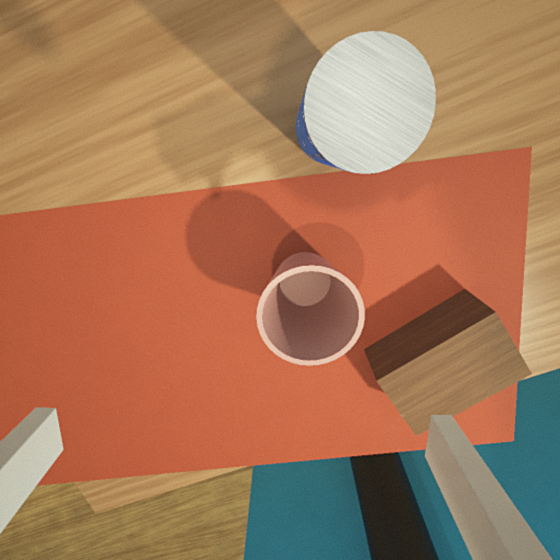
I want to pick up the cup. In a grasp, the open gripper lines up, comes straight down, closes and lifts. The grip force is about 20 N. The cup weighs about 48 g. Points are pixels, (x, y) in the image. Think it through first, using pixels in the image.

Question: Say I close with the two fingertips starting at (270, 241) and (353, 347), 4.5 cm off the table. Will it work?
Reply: Way in: clear.
The fingers overlap it by 3.1 cm from their tips.
Width at the pads: 6.7 cm
Once gripped, the pads press on it head-on.
Weight: about 48 g
Center of mass: (307, 295), 0.5 cm horizontally from the middle of where it's gripped
The pads can hold that.
Answer: Yes.
